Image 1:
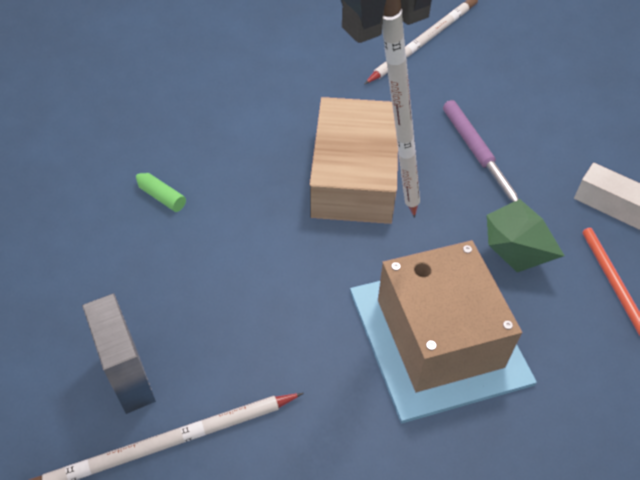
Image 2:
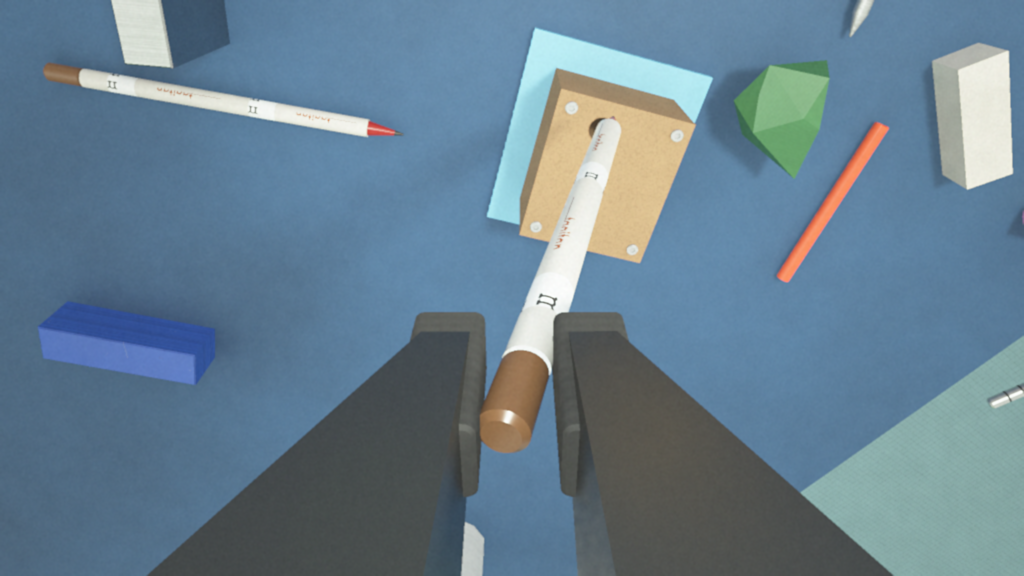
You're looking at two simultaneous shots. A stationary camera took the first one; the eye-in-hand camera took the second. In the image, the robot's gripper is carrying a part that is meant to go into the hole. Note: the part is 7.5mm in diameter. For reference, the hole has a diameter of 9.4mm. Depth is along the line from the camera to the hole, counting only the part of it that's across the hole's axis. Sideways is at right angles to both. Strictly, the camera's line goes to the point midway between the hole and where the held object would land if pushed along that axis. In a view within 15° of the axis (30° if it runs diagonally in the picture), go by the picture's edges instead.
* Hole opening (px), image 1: (422, 269)
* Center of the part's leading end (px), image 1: (414, 217)
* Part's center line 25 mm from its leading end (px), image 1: (411, 189)
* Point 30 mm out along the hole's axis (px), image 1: (430, 235)
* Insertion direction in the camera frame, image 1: [-0.01, 0.61, 0.79]
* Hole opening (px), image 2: (601, 130)
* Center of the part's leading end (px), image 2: (613, 117)
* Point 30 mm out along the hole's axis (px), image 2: (611, 156)
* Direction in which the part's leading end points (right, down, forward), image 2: [0.22, -0.50, 0.84]
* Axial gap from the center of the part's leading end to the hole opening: 30.4 mm
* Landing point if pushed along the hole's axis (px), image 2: (602, 94)
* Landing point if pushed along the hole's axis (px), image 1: (407, 252)

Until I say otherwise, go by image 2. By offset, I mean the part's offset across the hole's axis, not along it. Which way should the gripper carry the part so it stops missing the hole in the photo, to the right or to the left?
It should carry it to the left.

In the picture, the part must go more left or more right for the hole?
More left

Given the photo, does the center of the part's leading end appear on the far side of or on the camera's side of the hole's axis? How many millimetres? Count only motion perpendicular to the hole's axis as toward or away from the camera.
12.1 mm to the camera's side

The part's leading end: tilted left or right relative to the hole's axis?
Right

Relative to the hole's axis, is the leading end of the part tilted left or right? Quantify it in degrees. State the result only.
12° right
